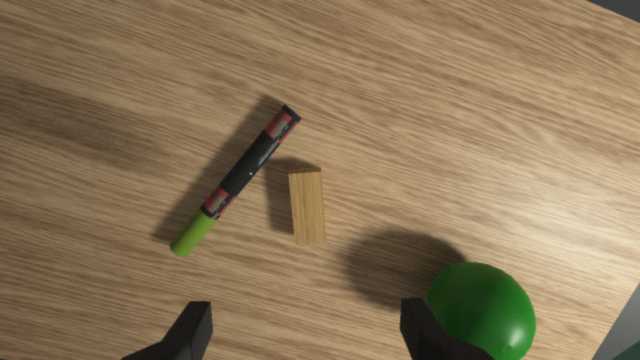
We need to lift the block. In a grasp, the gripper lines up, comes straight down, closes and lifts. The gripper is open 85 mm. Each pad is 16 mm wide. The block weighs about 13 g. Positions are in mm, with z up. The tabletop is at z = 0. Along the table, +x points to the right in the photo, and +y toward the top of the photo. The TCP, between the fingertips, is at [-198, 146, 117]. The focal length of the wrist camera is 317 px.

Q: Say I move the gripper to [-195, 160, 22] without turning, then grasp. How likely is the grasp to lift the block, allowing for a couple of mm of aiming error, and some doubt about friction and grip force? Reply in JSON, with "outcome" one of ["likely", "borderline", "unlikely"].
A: {"outcome": "unlikely"}

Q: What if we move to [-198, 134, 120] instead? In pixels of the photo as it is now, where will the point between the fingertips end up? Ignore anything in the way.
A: [307, 343]

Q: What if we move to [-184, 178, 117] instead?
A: [339, 248]

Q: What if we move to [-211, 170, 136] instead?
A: [273, 294]
